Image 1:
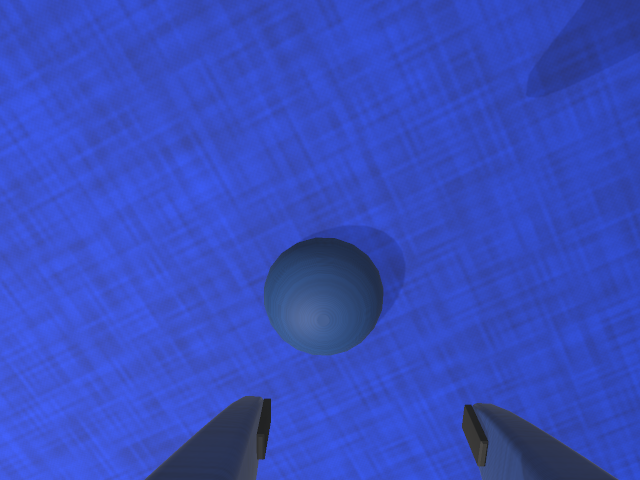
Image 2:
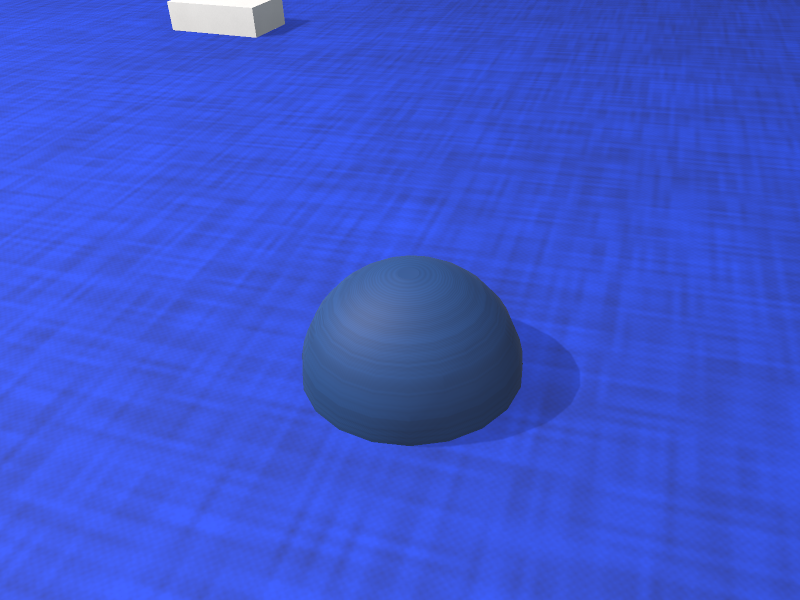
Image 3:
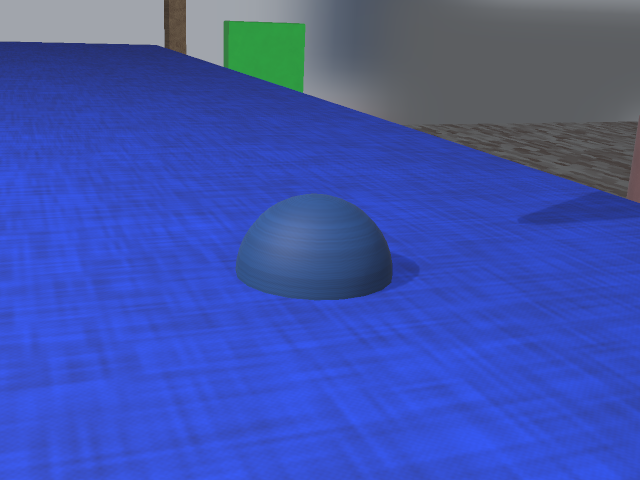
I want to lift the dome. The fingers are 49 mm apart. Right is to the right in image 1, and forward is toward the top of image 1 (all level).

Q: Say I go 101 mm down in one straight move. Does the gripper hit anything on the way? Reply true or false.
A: true
